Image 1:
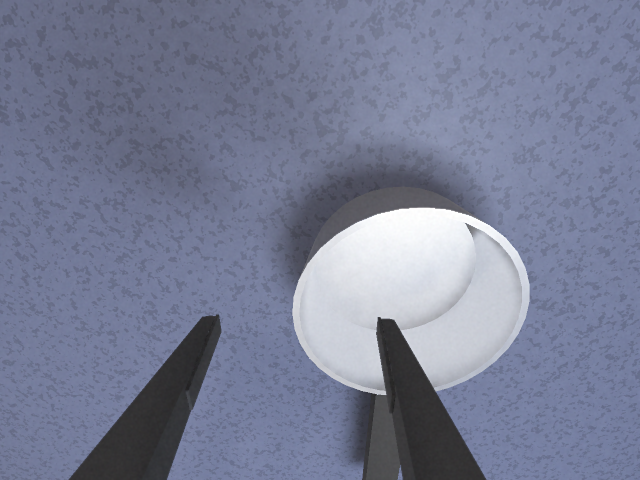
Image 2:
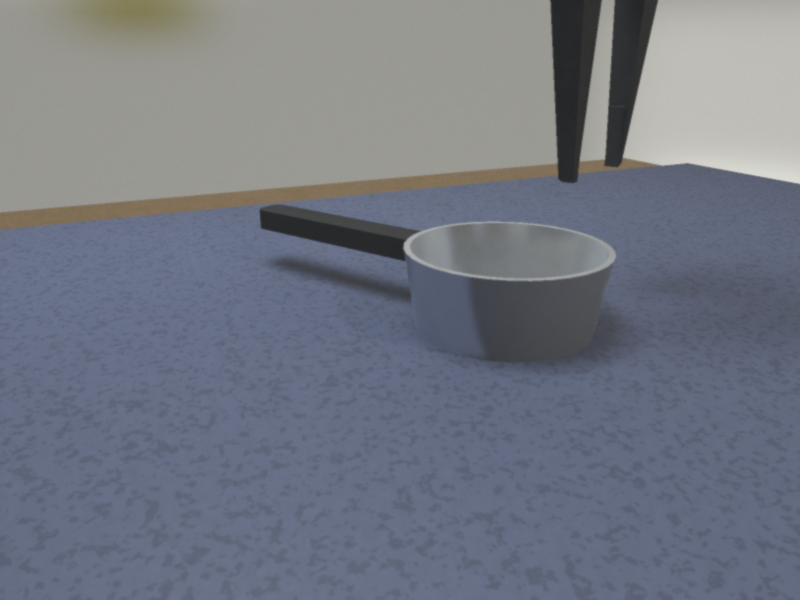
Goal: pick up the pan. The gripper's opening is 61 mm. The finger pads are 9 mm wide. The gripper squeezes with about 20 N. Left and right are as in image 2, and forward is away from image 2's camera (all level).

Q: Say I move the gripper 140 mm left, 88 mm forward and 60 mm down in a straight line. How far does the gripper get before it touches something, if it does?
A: About 119 mm
